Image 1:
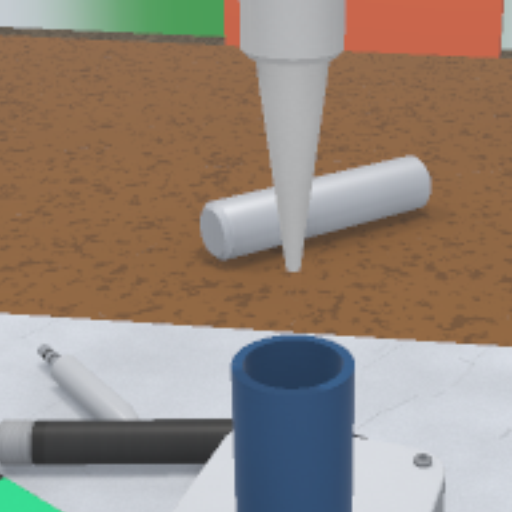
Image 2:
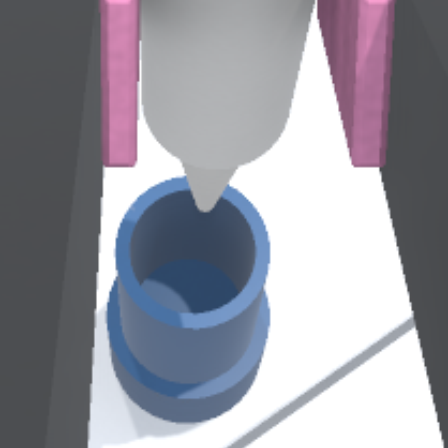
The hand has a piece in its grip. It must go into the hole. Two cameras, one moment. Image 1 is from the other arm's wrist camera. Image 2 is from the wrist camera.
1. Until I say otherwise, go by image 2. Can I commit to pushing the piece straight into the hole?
Yes. It's lined up and straight, so guide it straight in.
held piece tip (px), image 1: [293, 269]
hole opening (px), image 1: [293, 363]
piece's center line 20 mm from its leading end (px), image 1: [292, 137]
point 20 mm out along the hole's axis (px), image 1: [292, 240]
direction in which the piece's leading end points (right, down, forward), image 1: [-0.01, 0.92, 0.39]
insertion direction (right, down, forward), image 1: [-0.01, 0.92, 0.39]
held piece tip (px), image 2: [205, 203]
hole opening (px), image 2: [192, 250]
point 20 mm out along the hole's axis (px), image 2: [196, 199]
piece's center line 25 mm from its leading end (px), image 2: [213, 125]
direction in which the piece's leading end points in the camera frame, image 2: [0.00, 0.46, 0.89]
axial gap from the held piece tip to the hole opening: 1.47 cm
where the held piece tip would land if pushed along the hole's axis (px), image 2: [202, 239]
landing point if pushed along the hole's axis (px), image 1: [293, 357]
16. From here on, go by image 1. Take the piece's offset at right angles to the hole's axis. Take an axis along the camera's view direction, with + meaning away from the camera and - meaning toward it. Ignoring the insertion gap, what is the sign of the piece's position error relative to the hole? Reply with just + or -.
+
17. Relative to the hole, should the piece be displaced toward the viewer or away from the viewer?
Toward the viewer
